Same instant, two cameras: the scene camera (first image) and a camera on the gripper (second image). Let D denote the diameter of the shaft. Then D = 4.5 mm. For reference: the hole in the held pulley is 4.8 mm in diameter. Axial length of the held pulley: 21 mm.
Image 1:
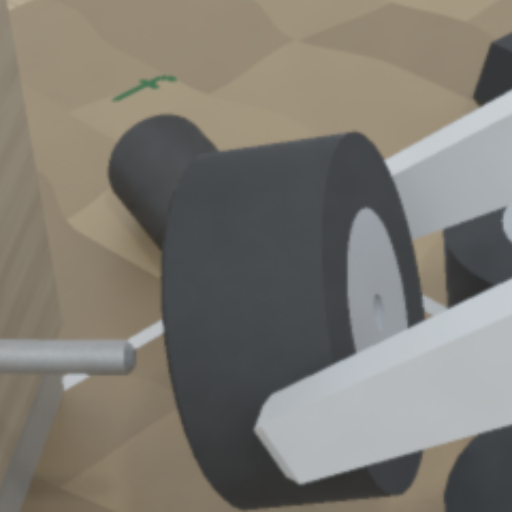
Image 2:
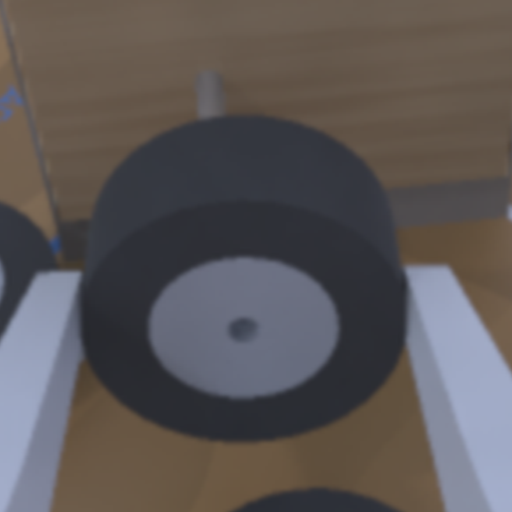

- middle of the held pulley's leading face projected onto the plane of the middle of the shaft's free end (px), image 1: (136, 329)
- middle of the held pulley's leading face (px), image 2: (242, 237)
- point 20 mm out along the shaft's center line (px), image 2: (226, 289)
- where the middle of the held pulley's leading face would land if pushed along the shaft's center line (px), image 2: (236, 180)
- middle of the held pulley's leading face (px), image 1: (226, 330)
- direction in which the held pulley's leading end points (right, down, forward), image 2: [-0.01, -0.60, 0.80]
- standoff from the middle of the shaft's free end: 12 mm
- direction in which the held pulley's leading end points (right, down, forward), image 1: [-0.95, 0.14, 0.28]
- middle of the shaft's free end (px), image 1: (134, 358)
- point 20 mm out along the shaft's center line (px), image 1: (285, 359)
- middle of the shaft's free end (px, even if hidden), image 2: (218, 191)

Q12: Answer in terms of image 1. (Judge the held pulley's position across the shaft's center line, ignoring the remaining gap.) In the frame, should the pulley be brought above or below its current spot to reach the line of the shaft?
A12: Below
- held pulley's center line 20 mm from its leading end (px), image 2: (243, 326)

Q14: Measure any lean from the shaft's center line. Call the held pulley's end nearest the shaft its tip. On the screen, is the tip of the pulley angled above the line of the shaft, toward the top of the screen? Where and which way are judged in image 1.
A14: No

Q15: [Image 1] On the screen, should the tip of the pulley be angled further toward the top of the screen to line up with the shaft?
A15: Yes

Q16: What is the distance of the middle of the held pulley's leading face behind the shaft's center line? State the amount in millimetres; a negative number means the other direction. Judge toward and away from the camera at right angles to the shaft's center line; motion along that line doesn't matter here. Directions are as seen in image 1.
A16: 1

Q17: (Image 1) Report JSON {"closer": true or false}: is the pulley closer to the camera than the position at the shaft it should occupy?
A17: {"closer": false}

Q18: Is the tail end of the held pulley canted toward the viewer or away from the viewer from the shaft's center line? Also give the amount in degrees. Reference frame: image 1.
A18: toward, 8.8°

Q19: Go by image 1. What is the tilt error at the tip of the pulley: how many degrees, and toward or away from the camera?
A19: 8.8° away from the camera

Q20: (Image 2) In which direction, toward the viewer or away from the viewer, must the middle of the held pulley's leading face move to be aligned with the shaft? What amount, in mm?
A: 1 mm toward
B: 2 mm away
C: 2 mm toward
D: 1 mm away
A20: B

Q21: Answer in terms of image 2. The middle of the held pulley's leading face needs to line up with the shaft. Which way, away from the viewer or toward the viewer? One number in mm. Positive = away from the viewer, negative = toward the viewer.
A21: 2
